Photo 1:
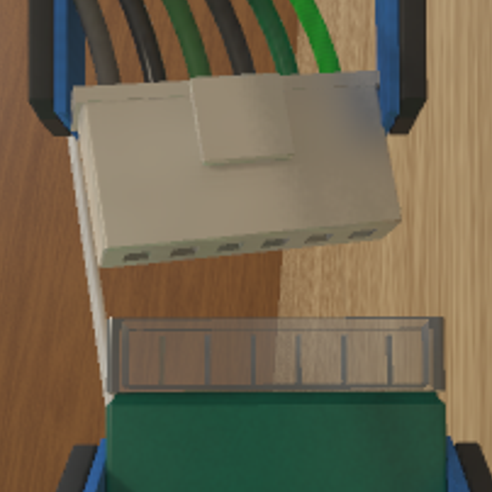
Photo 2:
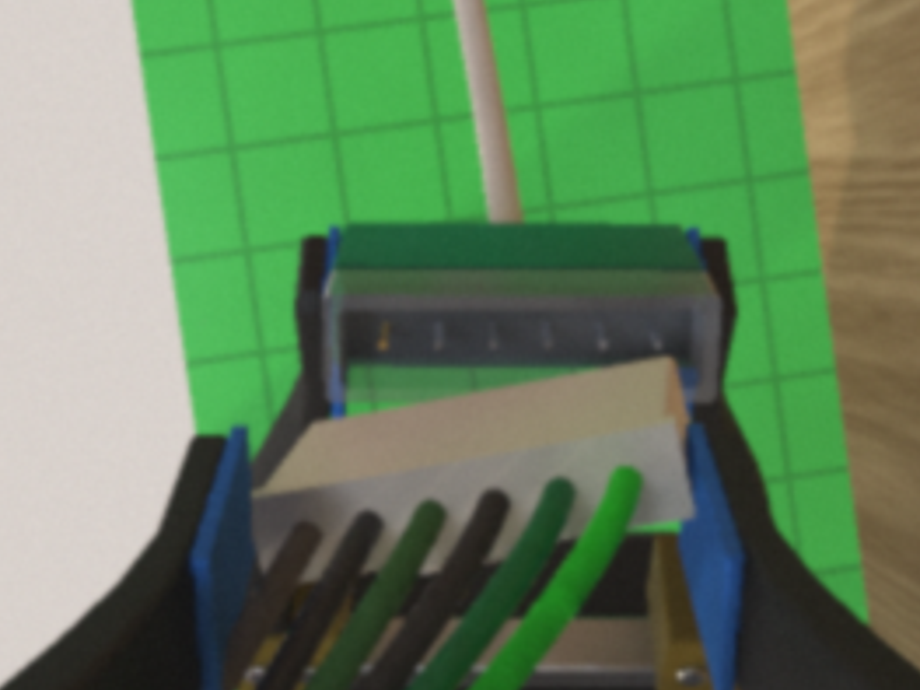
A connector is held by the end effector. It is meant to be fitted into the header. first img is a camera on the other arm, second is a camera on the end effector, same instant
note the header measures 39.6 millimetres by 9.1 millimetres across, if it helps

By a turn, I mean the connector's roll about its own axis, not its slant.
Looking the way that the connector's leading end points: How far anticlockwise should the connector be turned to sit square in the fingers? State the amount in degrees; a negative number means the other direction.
-13.9
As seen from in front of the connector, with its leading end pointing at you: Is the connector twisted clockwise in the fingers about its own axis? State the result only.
yes
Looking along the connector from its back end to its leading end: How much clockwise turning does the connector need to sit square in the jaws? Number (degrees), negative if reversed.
13.9
